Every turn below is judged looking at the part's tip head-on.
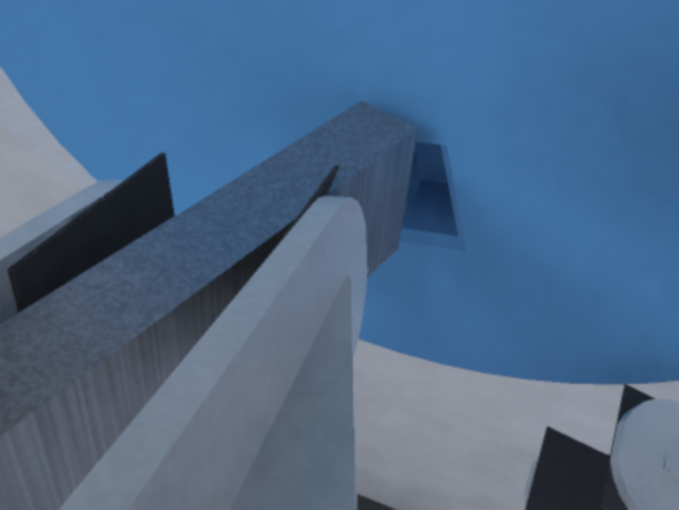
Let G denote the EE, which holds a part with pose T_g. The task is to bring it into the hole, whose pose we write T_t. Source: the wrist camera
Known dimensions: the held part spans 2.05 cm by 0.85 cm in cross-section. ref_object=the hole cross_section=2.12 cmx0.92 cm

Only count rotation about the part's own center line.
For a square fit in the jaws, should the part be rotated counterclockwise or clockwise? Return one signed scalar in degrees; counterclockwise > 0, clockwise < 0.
-11
